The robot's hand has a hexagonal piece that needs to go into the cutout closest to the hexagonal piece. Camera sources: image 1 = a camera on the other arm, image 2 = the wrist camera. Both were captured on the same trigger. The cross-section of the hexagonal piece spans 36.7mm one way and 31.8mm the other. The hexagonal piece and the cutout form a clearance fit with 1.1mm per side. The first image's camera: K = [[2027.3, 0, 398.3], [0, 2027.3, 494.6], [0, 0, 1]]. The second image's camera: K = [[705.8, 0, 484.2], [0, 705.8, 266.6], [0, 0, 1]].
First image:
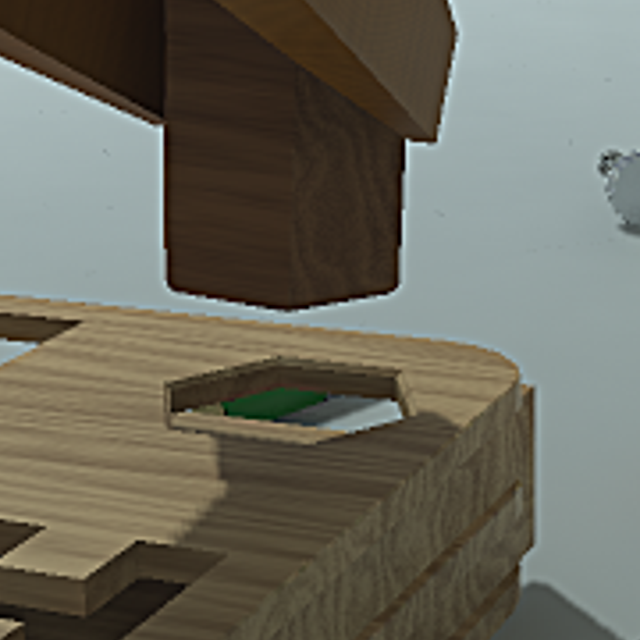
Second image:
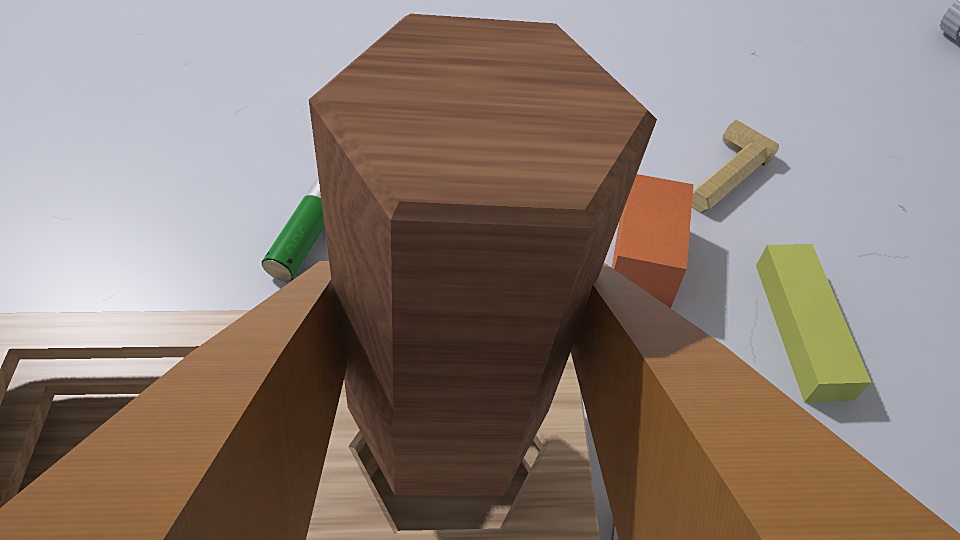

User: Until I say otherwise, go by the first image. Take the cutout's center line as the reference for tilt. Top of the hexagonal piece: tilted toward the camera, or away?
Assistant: Toward

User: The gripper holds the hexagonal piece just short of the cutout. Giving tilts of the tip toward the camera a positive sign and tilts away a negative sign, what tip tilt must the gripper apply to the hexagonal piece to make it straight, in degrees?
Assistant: +2°

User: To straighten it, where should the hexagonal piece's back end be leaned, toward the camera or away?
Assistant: It should be leaned away from the camera.

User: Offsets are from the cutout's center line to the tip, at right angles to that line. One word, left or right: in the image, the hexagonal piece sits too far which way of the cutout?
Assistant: left

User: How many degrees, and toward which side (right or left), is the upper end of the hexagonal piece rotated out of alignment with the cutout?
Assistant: 4° to the right

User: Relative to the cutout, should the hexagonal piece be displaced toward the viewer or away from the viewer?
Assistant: Away from the viewer

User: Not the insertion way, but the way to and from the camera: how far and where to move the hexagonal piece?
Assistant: 2 mm farther from the camera
